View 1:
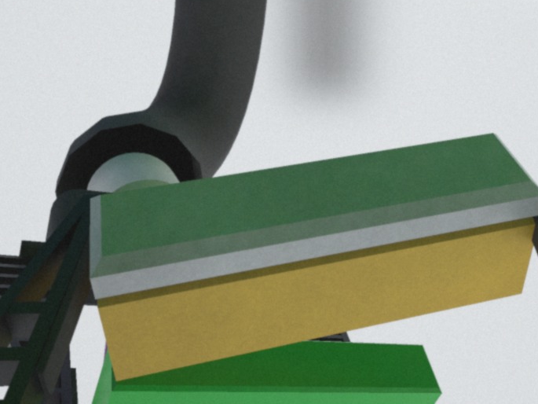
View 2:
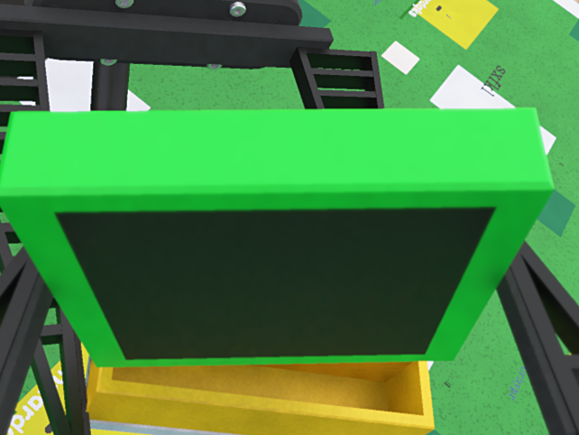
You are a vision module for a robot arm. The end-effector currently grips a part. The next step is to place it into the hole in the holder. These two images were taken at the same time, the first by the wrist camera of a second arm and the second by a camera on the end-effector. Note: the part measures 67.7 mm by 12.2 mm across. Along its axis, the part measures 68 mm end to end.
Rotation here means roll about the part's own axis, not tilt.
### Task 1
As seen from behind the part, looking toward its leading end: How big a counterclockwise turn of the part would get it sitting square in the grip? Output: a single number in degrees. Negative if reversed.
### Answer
0
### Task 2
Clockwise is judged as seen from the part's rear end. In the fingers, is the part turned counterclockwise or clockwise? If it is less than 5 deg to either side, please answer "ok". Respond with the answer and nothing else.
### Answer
ok
